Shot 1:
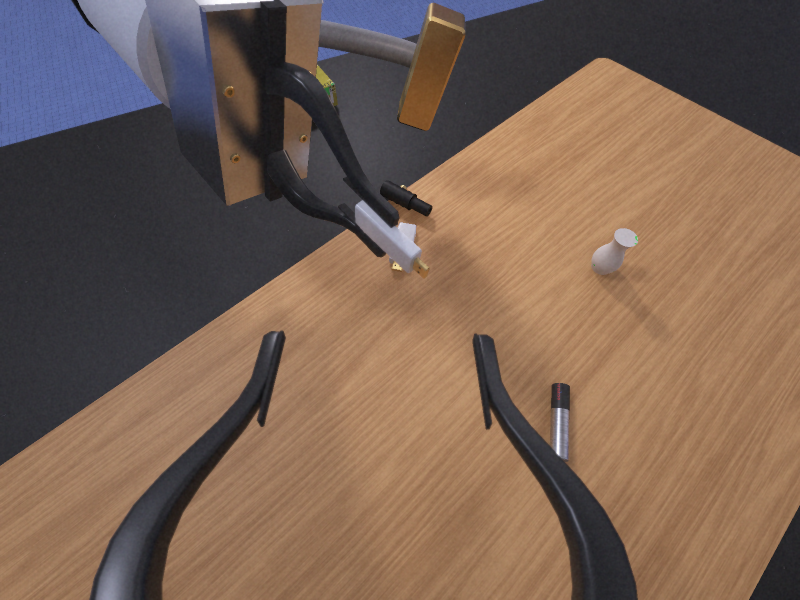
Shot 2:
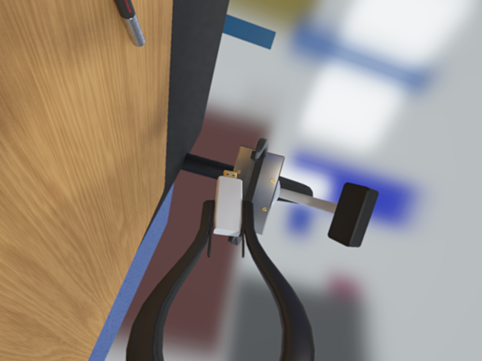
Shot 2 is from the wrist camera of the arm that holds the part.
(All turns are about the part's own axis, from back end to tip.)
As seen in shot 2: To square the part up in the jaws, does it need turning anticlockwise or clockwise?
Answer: anticlockwise
